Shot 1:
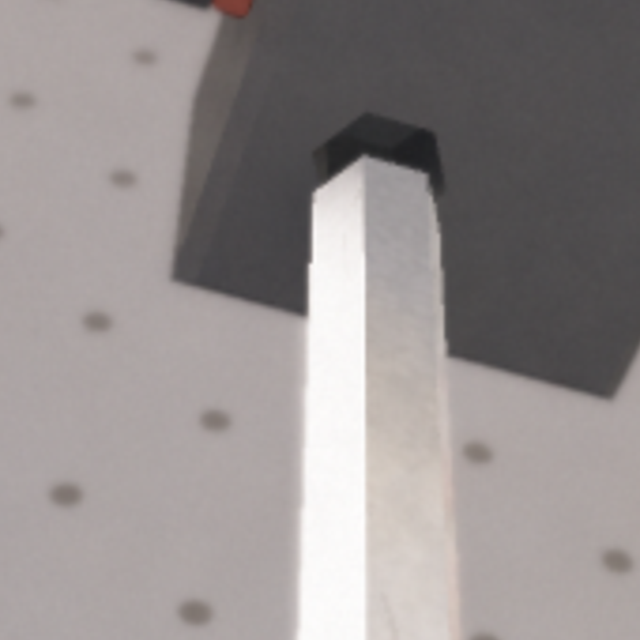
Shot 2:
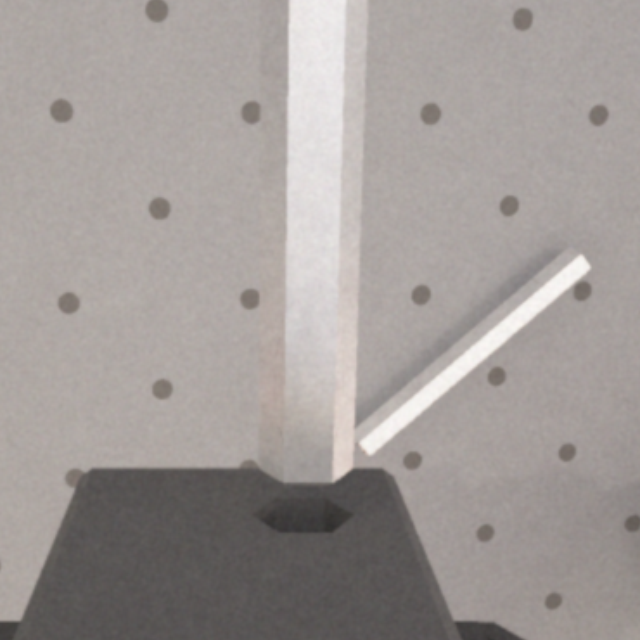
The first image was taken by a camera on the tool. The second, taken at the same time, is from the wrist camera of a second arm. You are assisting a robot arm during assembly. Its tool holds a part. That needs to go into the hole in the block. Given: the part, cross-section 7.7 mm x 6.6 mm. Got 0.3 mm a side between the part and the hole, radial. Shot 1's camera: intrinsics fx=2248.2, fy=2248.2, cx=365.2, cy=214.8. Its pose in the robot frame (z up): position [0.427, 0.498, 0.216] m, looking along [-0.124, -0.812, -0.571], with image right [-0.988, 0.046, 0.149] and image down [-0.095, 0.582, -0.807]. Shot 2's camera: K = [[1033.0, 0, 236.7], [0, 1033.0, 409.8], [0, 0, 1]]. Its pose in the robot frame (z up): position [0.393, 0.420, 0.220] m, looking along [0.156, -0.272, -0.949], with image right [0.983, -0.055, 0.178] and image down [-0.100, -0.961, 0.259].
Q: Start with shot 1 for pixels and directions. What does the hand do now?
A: It's lined up and straight, so slide it straight in.
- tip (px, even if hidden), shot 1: (376, 206)
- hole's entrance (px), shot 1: (379, 171)
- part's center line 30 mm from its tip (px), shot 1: (380, 560)
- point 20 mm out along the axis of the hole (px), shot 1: (382, 379)
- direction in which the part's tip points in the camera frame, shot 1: [0.00, -0.55, 0.83]
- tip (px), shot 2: (305, 473)
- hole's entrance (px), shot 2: (302, 514)
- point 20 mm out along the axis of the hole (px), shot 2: (307, 272)
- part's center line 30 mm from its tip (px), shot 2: (312, 87)
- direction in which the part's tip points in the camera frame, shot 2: [0.00, 0.96, 0.29]
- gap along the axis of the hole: 3.6 mm
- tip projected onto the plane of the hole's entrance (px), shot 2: (304, 514)
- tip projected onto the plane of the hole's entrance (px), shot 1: (376, 173)
